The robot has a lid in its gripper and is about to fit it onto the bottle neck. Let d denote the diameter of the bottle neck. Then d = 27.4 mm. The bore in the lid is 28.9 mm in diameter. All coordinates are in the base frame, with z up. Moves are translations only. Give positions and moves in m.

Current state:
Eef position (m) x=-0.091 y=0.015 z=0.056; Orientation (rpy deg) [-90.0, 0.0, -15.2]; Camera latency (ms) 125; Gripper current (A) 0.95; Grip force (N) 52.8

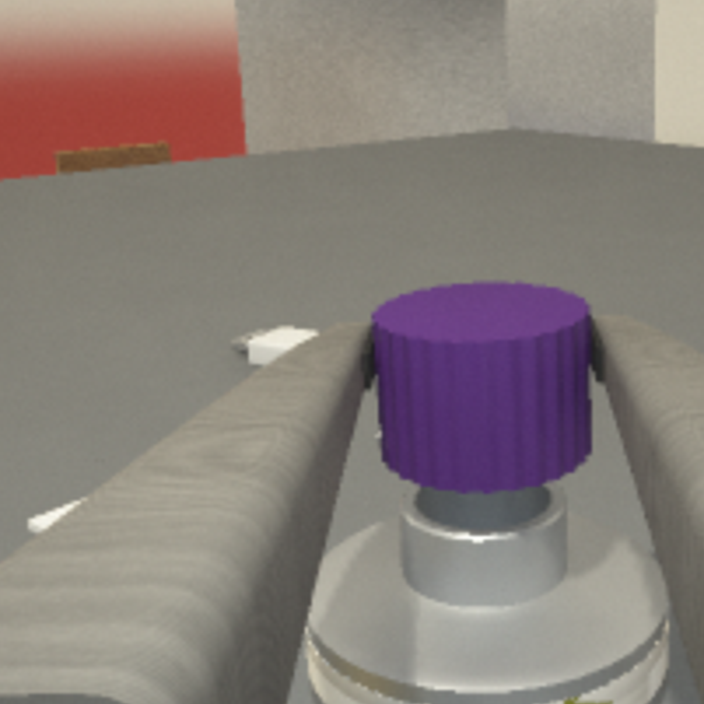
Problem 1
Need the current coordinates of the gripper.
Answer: x=-0.091 y=0.015 z=0.056
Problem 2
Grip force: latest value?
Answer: 52.8 N
